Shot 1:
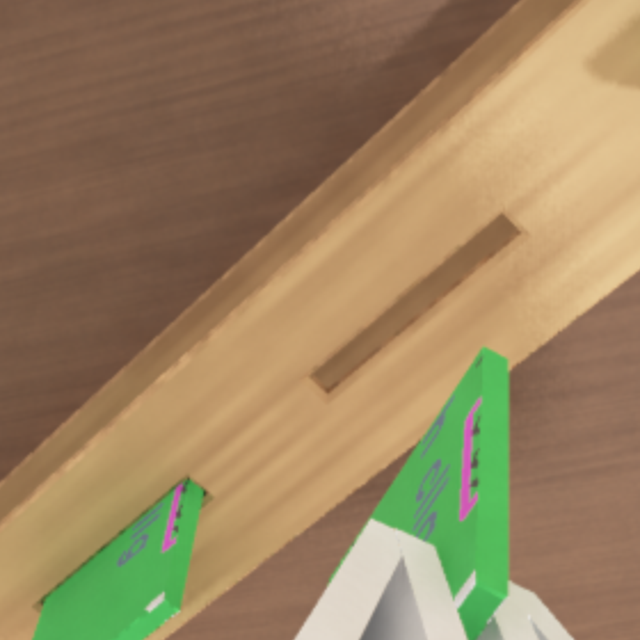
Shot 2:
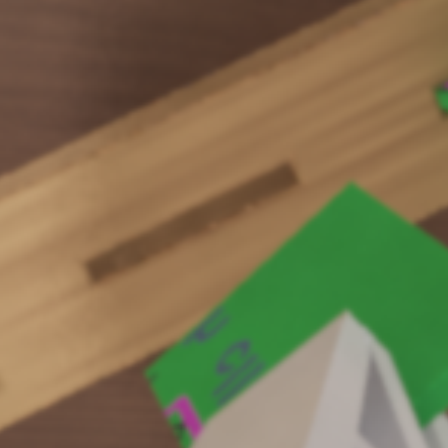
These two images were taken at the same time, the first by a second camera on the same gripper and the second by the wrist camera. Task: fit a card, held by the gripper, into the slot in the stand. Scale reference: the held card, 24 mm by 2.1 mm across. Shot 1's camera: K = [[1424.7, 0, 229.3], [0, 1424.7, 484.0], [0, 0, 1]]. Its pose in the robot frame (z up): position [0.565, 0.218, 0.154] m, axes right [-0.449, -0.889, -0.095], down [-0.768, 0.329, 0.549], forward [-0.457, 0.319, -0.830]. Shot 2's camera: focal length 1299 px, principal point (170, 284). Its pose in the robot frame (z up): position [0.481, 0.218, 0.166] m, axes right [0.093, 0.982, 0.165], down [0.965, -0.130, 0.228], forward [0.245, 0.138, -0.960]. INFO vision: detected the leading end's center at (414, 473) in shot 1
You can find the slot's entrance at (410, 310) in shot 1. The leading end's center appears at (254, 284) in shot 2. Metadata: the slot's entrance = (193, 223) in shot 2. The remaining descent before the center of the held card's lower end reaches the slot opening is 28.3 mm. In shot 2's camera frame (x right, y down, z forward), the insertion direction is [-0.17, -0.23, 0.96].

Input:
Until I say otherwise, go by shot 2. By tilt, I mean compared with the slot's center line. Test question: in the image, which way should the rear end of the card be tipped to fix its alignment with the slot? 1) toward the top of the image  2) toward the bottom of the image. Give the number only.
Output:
1
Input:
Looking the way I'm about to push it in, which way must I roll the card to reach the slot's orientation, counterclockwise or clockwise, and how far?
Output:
Clockwise, 18.0°.
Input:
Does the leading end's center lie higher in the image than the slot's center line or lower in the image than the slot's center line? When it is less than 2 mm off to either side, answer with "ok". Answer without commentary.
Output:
ok
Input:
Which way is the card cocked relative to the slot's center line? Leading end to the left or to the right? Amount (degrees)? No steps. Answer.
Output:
Left, 2.4°
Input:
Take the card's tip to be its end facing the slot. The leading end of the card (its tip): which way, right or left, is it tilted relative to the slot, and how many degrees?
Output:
Left, 2.4°
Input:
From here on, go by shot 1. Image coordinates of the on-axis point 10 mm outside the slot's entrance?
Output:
(412, 361)
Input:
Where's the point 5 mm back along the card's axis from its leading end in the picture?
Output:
(410, 505)
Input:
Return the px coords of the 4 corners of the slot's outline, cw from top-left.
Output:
(307, 379), (502, 215), (522, 235), (327, 397)
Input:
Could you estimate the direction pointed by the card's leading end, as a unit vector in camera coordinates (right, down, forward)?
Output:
[0.17, -0.49, 0.86]
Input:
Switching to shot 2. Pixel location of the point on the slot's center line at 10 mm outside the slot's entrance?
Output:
(211, 242)
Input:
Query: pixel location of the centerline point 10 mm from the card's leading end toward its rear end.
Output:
(288, 324)
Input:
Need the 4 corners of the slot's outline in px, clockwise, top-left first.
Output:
(84, 263), (291, 161), (301, 184), (95, 286)
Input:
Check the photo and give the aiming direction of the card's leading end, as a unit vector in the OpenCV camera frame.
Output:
[-0.21, -0.31, 0.93]
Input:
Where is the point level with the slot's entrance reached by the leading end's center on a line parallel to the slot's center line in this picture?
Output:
(193, 224)
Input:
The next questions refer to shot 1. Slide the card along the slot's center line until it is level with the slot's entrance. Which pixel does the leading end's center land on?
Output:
(410, 310)
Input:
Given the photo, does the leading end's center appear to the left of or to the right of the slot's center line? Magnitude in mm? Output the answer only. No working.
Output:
0 mm
